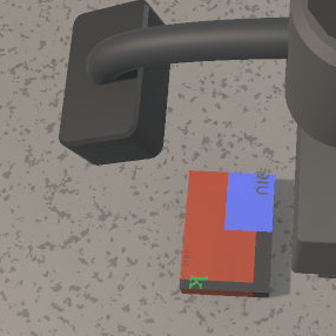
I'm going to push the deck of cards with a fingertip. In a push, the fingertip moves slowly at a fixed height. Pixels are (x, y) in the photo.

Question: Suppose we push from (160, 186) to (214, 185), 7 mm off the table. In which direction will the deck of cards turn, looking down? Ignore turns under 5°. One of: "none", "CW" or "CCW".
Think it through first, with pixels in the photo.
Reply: In the photo, it goes mostly right.
The center of mass is at (229, 233).
The push's line passes above the center of mass.
Pushing right, above the center of mass, turns it clockwise.
Answer: CW
